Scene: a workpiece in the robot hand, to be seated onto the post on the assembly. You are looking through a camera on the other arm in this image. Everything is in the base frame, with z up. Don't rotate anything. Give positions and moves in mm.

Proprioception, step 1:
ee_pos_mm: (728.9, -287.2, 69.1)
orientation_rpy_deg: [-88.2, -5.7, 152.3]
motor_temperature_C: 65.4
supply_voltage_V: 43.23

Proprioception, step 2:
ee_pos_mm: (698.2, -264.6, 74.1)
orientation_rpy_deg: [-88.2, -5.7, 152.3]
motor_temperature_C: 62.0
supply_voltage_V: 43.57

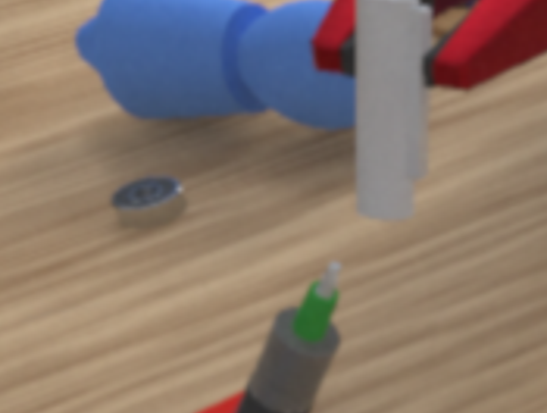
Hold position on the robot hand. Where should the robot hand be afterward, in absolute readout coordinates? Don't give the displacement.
(698.2, -264.6, 74.1)
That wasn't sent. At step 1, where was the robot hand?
(728.9, -287.2, 69.1)
